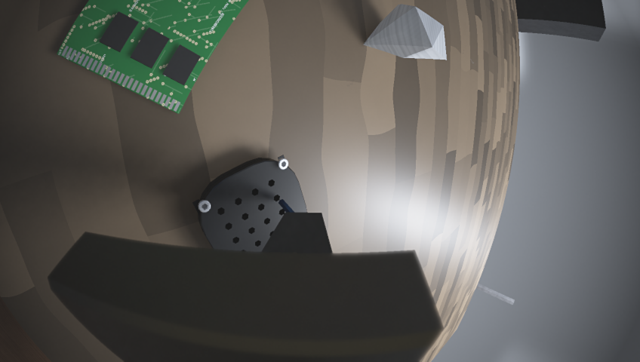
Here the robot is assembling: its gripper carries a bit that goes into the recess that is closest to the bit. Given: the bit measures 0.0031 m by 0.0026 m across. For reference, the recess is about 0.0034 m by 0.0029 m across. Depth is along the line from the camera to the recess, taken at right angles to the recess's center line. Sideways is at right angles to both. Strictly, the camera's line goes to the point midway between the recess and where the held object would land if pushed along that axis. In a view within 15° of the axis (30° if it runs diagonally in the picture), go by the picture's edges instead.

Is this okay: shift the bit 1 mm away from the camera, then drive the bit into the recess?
No. That move goes the wrong way. Tilt the bit's rear end 10 deg up in the image, pivoting on its tip. Roll it 10 deg counterclockwise, as seen from its rear end. Shift the bit 1 mm towards the camera. Then slide it straight in.
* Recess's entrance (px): (276, 198)
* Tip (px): (281, 201)
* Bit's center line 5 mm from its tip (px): (286, 207)
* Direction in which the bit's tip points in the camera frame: [-0.53, -0.41, 0.74]
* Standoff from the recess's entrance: 2 mm
